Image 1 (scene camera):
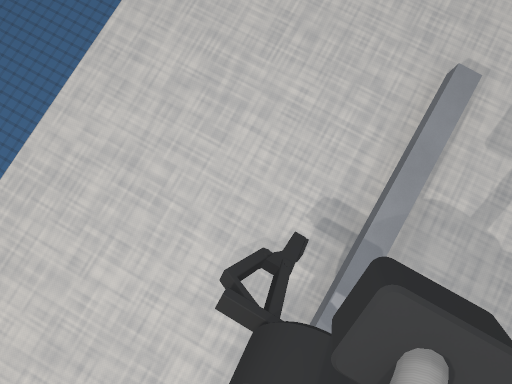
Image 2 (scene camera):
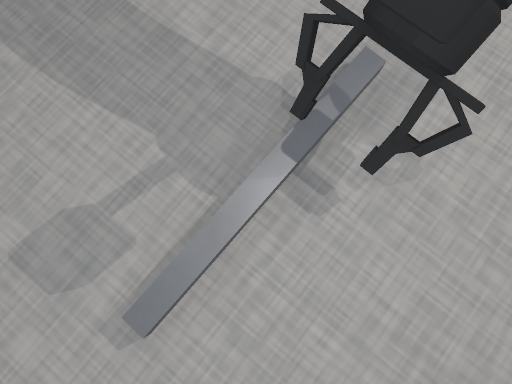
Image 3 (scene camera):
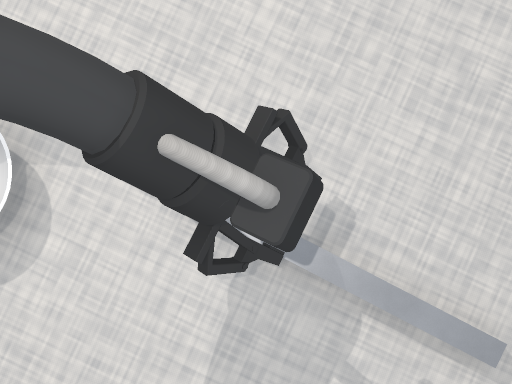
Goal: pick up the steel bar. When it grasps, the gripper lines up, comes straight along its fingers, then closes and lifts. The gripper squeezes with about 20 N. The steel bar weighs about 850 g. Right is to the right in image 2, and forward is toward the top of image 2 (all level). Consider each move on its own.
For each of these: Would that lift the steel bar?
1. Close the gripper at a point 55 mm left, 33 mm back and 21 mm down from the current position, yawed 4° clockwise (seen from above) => Yes
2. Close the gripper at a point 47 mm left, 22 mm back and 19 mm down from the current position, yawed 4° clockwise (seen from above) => Yes
